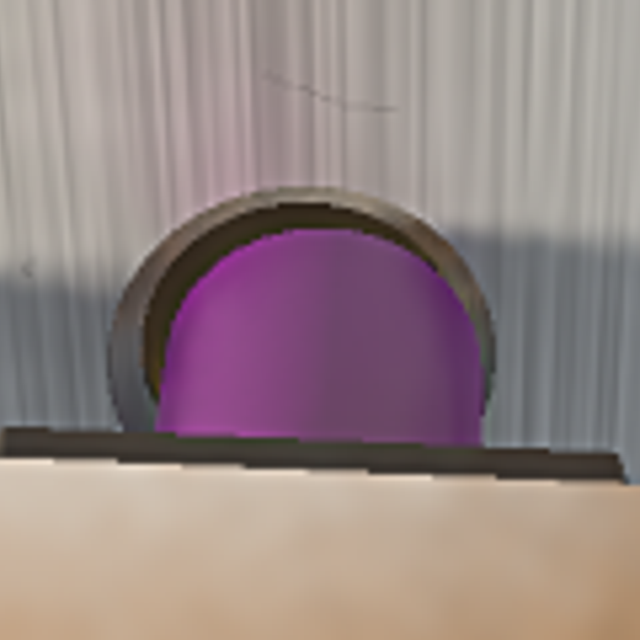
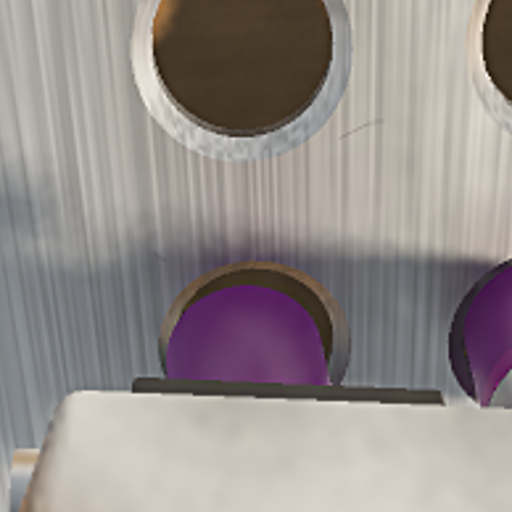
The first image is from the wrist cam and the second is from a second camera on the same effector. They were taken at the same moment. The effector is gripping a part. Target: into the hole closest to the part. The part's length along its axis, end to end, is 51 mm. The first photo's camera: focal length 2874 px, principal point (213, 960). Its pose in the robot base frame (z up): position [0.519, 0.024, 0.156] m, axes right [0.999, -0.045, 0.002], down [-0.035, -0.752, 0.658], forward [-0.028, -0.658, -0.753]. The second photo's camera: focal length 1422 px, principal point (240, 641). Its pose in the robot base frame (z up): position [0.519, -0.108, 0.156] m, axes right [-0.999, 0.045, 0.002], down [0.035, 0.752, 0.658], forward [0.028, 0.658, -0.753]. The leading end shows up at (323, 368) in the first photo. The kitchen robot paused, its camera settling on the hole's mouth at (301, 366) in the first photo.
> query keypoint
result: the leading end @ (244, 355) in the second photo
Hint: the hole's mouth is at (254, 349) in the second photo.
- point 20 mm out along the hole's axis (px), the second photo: (257, 473)
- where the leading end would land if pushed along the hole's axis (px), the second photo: (244, 351)
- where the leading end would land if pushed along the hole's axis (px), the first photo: (323, 362)

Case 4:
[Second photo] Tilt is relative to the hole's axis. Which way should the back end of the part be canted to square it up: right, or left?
It should be canted left.

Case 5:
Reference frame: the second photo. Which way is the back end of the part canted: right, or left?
It's canted right.

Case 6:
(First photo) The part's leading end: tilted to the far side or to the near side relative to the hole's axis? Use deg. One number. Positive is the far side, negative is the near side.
0
